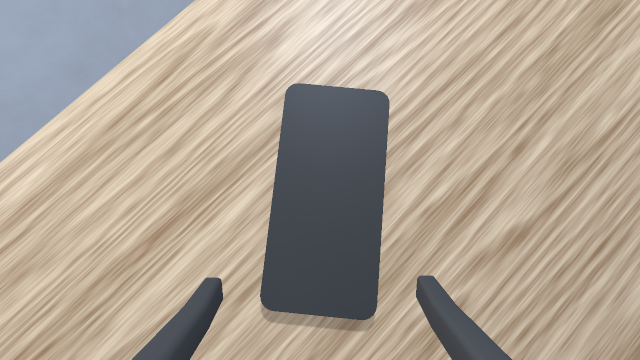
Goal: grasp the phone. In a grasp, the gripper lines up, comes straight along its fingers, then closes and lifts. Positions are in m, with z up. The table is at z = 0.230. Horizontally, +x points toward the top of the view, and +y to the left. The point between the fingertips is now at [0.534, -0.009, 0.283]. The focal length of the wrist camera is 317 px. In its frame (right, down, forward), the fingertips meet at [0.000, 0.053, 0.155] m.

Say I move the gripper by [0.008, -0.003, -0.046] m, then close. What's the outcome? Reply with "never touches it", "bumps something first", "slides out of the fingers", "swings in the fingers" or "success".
success

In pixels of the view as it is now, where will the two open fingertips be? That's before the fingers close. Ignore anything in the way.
[248, 263] and [398, 262]

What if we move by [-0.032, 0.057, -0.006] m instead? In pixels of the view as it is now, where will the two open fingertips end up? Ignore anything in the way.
[105, 355] and [299, 353]

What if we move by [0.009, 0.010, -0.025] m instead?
[219, 265] and [385, 263]
